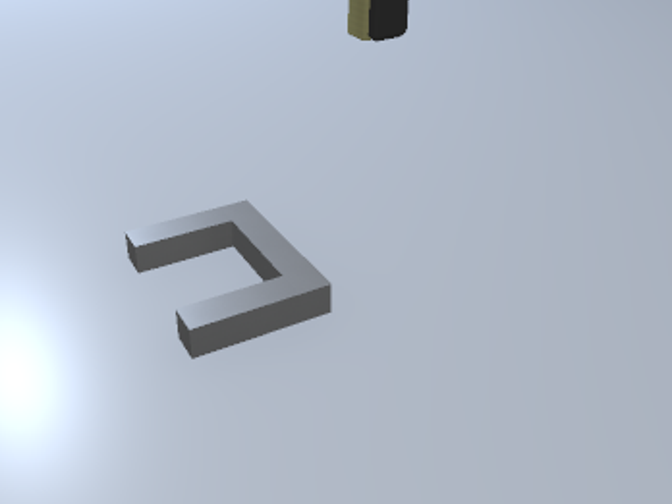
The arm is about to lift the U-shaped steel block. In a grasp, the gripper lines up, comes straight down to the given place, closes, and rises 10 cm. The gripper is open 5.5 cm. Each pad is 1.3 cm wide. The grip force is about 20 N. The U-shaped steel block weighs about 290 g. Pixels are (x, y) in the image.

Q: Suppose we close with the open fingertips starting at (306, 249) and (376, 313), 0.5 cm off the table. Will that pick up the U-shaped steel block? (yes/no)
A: no
